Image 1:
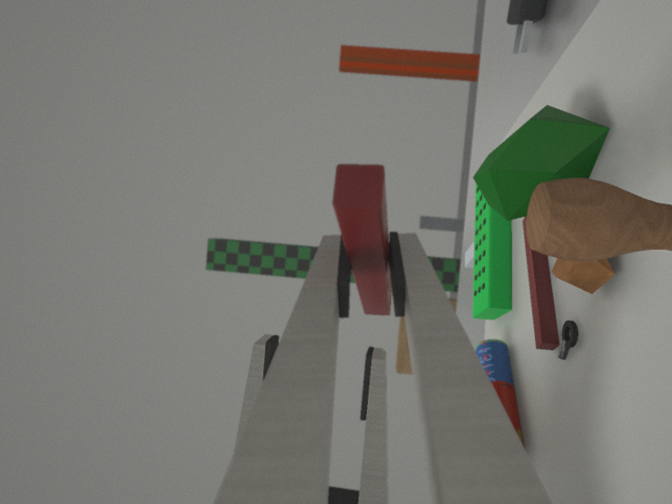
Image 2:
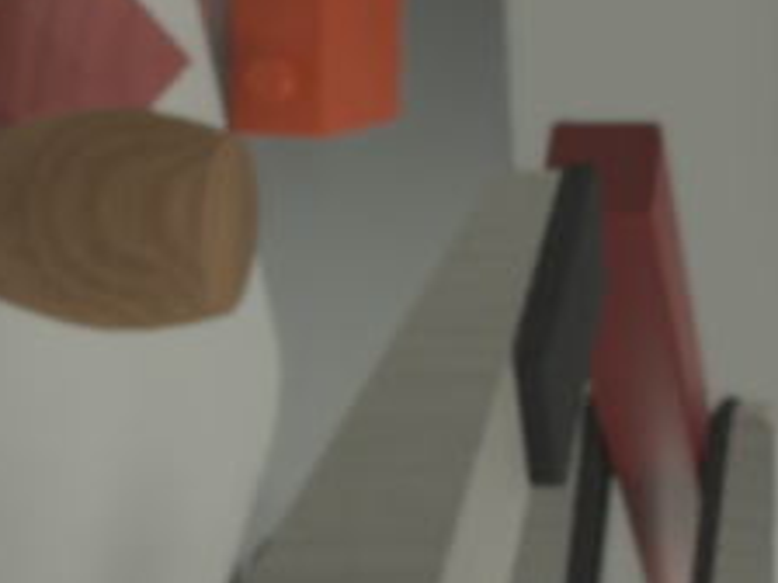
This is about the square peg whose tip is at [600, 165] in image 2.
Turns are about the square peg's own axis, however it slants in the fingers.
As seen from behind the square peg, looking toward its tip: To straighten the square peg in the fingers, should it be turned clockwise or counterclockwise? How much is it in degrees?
Counterclockwise, 5.5°
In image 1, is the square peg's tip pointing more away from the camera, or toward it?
Away
